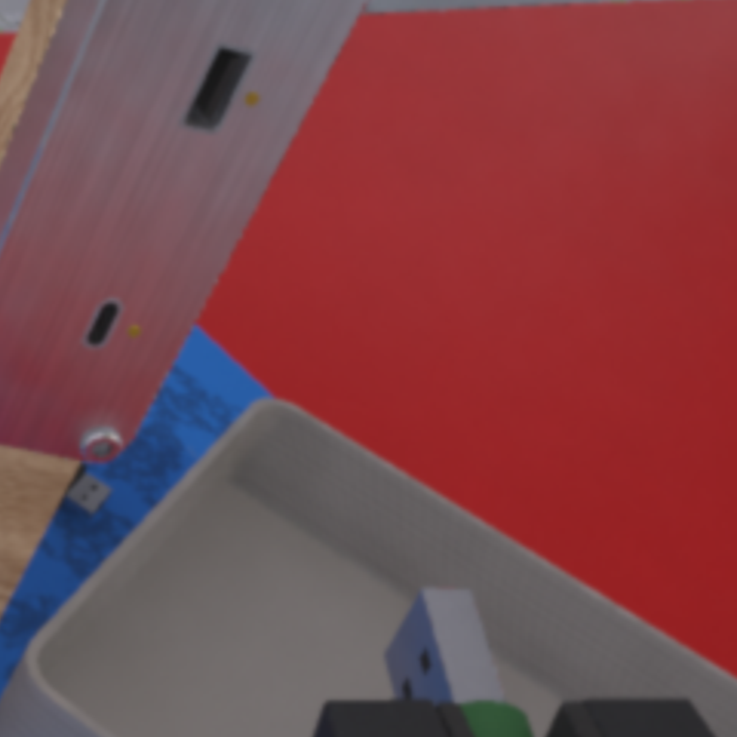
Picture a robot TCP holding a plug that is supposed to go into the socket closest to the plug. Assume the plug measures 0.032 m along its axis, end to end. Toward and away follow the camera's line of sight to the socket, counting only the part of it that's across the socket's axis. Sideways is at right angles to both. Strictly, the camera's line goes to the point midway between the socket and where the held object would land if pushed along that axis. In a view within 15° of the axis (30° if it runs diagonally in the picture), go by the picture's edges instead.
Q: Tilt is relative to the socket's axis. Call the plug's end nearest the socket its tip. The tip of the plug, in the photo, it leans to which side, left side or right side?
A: right
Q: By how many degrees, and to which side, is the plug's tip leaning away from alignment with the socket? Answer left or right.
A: 8 degrees, right
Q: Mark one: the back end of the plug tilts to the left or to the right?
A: left
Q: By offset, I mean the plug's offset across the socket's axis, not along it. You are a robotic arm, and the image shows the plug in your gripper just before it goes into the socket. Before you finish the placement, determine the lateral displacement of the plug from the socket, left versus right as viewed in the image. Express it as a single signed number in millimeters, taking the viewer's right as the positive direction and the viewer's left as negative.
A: -5.1 mm
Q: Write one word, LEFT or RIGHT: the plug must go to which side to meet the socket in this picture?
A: RIGHT
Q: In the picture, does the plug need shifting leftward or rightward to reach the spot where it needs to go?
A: It needs shifting rightward.
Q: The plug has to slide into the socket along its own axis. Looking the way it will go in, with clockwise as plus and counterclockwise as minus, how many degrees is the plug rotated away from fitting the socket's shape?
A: -15°
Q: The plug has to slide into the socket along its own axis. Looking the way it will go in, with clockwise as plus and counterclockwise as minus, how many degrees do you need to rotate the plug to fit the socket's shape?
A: +15°
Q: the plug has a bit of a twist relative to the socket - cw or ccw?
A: ccw
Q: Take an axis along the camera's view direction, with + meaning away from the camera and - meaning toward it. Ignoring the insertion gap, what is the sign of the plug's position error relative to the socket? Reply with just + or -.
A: +
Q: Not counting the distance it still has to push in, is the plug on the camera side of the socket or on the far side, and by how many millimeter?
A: On the far side, 5.7 mm.
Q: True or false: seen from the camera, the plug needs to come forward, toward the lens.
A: True
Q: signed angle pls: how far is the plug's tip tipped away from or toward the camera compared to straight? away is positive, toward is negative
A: -7°
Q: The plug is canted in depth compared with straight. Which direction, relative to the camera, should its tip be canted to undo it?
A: Away from the camera
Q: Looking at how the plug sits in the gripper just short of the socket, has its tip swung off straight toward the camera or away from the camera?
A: Its tip has swung 7° toward the camera.
